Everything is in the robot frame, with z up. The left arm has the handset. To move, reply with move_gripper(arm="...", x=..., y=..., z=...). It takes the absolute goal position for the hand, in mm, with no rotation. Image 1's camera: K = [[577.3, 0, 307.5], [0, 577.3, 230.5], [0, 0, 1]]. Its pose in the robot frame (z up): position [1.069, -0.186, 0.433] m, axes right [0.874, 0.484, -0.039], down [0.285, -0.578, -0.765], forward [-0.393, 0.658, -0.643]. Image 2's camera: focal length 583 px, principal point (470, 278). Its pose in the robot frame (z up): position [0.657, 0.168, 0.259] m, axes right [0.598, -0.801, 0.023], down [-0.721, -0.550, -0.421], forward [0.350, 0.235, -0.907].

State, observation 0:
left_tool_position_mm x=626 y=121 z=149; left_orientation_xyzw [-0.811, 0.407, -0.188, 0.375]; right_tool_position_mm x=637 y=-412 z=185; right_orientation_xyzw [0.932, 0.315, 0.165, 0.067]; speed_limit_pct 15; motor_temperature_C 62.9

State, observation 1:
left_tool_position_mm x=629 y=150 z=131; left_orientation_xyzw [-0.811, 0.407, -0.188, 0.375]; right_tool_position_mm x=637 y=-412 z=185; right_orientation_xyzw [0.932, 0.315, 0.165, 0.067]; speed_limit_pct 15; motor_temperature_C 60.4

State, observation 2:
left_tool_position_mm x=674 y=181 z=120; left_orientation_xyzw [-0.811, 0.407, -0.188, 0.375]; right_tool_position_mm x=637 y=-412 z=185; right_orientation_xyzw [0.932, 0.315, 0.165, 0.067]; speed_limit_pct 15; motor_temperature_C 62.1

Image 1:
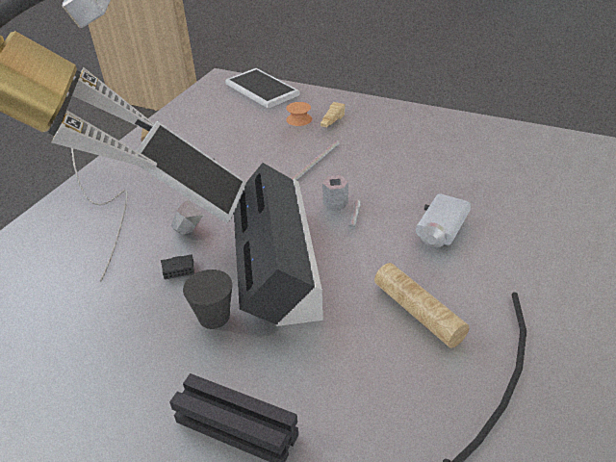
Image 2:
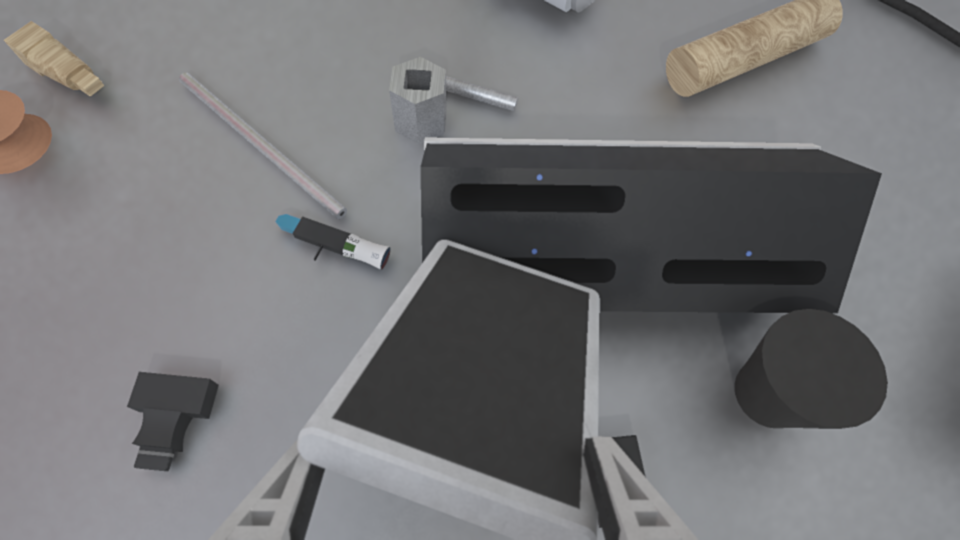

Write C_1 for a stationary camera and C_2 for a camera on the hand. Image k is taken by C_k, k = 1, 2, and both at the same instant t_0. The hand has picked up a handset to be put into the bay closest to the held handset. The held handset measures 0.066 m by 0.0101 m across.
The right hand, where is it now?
x=637 y=-412 z=185

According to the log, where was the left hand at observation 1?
x=629 y=150 z=131

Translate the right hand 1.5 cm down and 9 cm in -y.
move_gripper(arm="right", x=637, y=-502, z=170)
